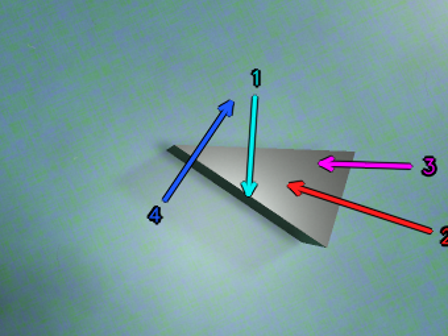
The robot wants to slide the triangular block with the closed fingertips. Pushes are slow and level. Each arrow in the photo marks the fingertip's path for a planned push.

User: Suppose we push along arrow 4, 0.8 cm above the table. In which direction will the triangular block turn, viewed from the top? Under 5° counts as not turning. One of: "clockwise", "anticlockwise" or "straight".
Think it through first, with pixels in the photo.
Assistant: The push goes from (165, 199) to (230, 102).
In the photo, it goes mostly up.
The center of mass is at (274, 181). Projected to the push's height, it's at (270, 182).
The push's line passes left of the center of mass.
Pushing up, left of the center of mass, turns it clockwise.
Answer: clockwise
